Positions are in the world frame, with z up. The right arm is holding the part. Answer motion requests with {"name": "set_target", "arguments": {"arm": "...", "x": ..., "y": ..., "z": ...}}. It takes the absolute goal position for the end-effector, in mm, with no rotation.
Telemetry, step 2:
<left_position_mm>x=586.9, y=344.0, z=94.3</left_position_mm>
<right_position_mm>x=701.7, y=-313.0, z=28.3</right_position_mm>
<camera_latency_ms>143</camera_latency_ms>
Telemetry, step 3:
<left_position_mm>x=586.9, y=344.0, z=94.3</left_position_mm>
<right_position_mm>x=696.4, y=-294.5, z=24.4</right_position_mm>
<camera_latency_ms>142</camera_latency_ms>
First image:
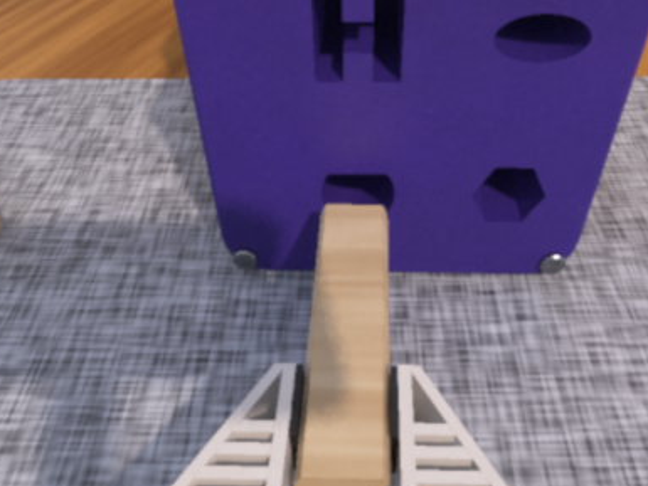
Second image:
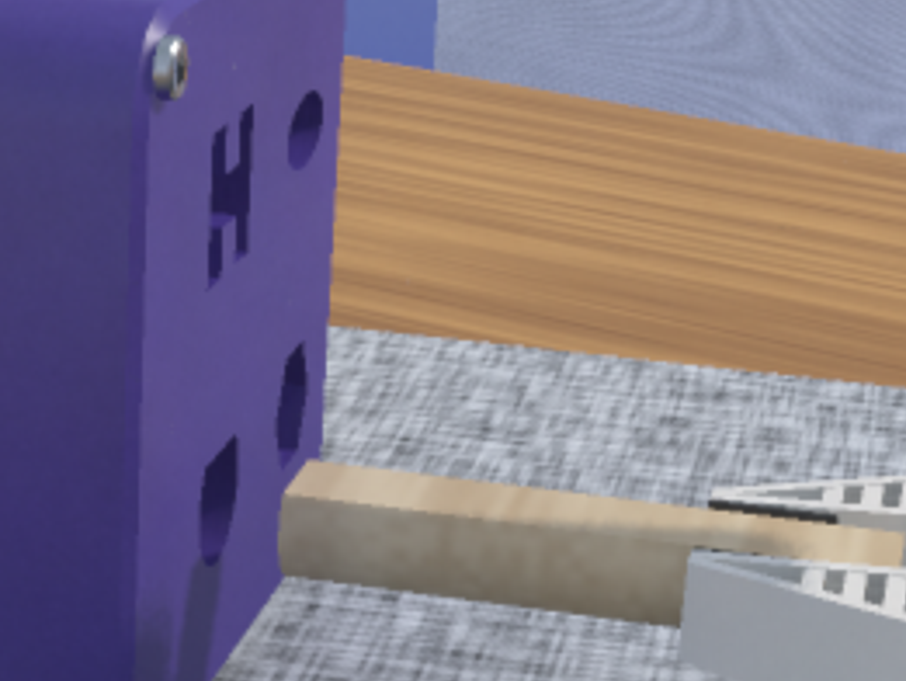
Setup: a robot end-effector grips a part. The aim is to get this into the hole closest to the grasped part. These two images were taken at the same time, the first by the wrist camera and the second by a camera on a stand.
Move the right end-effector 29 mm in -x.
{"name": "set_target", "arguments": {"arm": "right", "x": 667.4, "y": -294.5, "z": 24.4}}
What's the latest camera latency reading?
142 ms
